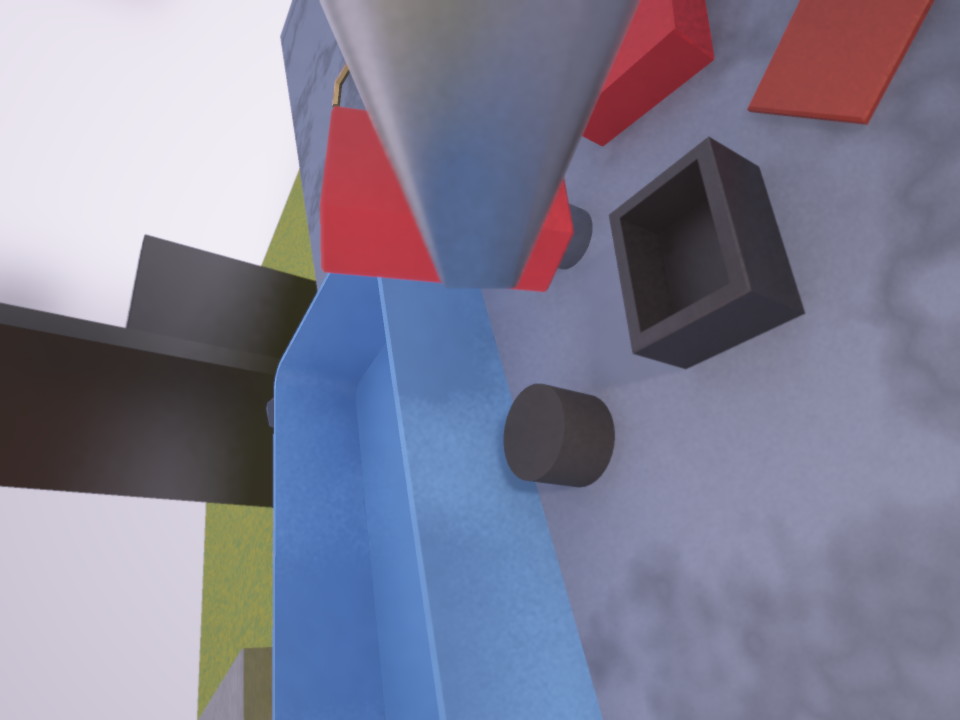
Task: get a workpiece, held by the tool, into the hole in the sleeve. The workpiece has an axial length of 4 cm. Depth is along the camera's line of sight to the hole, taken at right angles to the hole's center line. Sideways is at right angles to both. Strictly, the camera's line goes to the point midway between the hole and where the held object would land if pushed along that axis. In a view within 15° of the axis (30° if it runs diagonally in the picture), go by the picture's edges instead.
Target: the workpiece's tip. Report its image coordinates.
[553, 214]

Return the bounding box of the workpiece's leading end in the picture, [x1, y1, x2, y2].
[536, 141, 574, 288]

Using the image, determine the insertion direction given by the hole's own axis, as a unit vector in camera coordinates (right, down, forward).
[0.83, 0.20, 0.52]

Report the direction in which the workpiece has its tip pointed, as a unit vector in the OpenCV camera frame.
[0.98, 0.06, 0.19]

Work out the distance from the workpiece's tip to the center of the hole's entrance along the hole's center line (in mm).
32 mm

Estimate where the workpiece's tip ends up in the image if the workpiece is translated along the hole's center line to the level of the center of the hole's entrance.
[671, 263]

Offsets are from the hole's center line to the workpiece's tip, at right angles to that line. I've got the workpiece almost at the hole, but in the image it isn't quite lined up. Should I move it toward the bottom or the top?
top

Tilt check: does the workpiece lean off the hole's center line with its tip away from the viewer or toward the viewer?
toward

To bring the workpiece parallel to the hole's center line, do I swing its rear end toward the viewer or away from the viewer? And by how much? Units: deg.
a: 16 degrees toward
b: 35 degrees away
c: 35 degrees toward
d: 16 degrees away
a

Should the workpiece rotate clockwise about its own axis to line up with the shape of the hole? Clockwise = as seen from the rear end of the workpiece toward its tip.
yes

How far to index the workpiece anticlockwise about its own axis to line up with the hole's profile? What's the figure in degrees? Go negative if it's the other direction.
-6

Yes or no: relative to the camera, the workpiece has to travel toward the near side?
No
